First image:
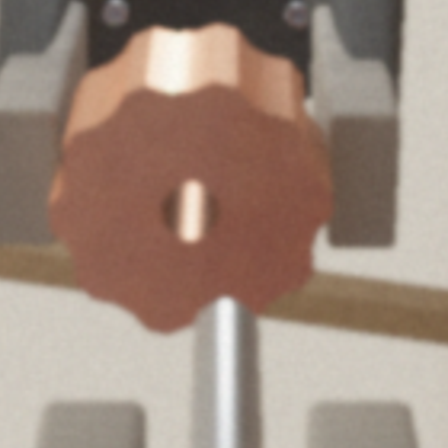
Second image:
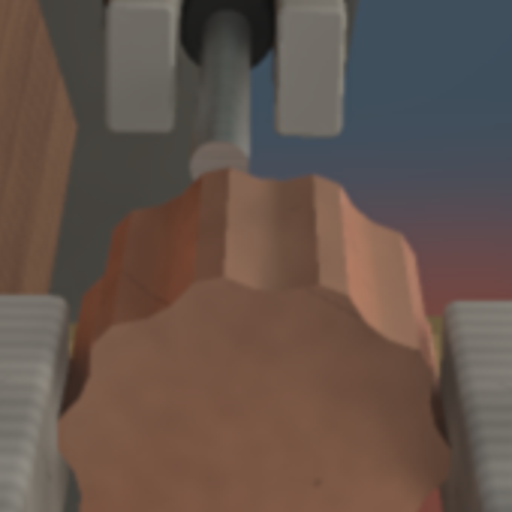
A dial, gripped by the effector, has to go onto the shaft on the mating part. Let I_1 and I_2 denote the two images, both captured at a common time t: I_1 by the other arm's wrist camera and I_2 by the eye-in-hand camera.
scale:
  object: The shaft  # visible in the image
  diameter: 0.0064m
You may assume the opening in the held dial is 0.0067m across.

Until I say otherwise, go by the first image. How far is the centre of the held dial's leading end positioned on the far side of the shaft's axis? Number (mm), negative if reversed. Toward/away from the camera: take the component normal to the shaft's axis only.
+1.2
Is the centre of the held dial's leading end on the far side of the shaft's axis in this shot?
yes
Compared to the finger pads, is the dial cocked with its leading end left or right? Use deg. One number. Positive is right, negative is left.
0
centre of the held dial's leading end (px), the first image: [190, 211]
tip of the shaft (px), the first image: [226, 331]
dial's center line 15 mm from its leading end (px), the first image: [193, 155]
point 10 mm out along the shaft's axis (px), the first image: [226, 279]
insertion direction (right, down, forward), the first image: [0.00, 0.27, -0.96]
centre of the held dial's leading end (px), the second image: [255, 322]
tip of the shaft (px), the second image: [219, 167]
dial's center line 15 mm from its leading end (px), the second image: [254, 427]
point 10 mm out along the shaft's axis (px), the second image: [217, 214]
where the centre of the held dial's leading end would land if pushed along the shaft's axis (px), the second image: [256, 177]
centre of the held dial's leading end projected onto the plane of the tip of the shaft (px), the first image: [184, 341]
